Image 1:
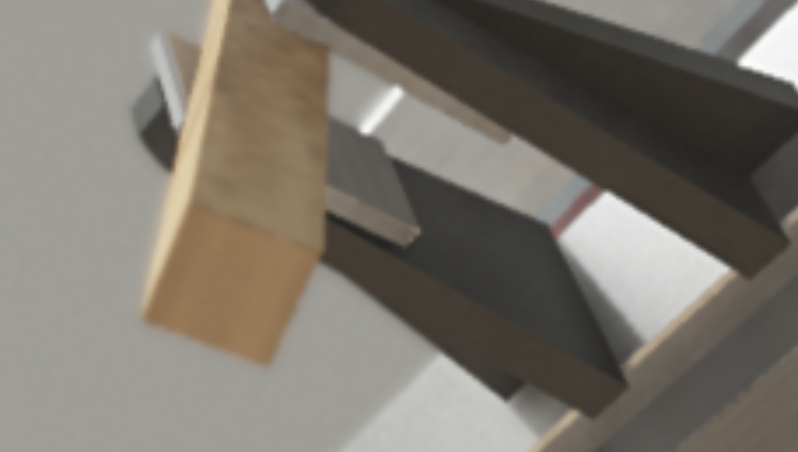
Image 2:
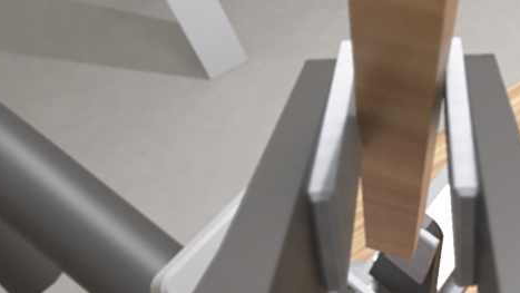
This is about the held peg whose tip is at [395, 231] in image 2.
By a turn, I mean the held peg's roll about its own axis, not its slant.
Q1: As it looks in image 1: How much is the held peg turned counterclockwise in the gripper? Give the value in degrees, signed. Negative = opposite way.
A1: 16.5

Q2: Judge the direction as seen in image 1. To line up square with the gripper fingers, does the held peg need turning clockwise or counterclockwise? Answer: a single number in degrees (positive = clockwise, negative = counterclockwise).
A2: 16.5

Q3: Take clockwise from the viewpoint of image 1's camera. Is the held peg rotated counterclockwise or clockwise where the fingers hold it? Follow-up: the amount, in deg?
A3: 16.5° counterclockwise

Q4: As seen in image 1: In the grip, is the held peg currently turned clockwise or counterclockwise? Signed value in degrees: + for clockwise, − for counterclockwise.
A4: -16.5
